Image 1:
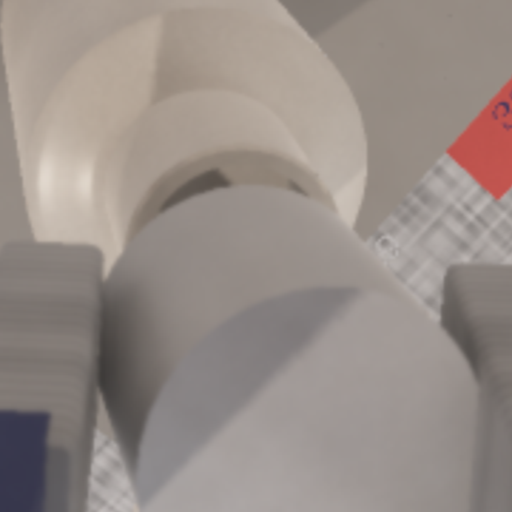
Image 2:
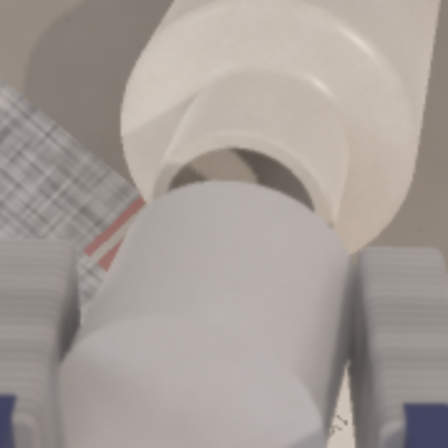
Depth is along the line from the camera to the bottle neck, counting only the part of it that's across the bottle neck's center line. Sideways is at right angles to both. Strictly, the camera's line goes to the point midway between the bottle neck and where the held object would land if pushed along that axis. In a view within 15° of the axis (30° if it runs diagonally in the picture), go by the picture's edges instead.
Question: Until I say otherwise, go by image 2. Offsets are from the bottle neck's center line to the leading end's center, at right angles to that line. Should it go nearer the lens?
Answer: No
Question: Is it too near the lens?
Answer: Yes
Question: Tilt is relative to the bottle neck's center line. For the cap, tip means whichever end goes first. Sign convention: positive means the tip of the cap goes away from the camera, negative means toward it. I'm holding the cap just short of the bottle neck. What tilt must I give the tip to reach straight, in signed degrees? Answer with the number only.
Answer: 4.3
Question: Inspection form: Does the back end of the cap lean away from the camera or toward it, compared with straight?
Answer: The back end leans 4.3° away from the camera.
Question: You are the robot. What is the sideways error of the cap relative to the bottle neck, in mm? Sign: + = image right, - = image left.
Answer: +3 mm
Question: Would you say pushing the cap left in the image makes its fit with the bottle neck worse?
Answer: No
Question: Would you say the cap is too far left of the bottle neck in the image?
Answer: No
